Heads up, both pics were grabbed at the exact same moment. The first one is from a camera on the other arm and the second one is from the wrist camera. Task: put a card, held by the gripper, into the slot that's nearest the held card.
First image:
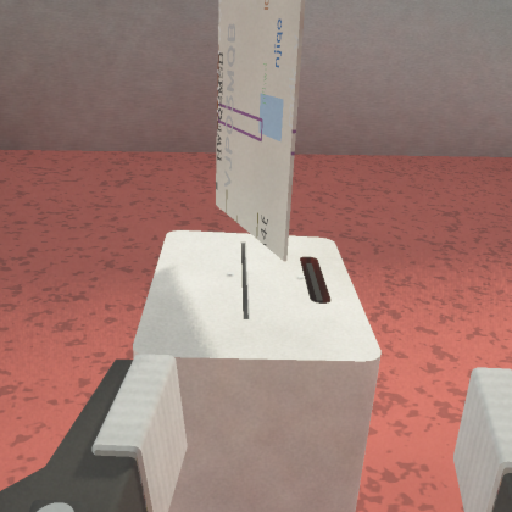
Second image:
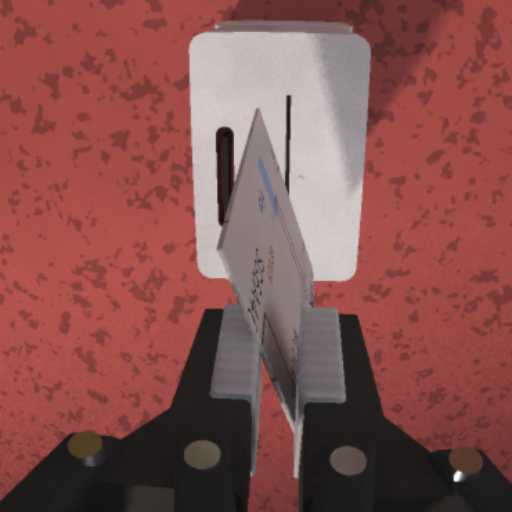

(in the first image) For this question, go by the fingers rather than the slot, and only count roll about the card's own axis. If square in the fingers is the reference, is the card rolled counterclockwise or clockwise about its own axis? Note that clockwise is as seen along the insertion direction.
Counterclockwise

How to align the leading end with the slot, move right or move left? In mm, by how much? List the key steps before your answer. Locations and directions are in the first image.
Leading end at (246, 229), slot at (244, 275)
Gap along the axis ≈ 13.0 mm
Pushed straight in, it lands at (244, 275)
Its miss has a component of 0.4 px right
Scale that way ≈ 3.63 px/mm
Offset = 0.4 / 3.63 = 0.1 mm
So: Left, 0.1 mm

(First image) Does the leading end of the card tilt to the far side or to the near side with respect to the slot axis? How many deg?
Near side, 3°

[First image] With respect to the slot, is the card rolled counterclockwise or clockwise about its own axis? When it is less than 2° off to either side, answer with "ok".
Counterclockwise

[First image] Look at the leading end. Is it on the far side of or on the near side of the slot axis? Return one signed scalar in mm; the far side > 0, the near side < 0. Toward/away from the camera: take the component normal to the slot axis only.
0.0
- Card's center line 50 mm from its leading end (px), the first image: (254, 18)
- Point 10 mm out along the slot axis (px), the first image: (245, 240)
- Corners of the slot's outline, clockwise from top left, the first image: (241, 243), (245, 243), (248, 316), (243, 316)
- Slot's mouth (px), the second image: (287, 179)
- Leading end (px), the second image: (286, 192)
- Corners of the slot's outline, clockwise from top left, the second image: (286, 98), (291, 98), (287, 254), (283, 254)
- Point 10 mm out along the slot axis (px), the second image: (286, 189)
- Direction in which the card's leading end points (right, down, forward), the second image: [0.03, -0.52, 0.85]
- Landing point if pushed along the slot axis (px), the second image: (286, 179)

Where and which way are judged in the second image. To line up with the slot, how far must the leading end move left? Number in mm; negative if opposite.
-0.1
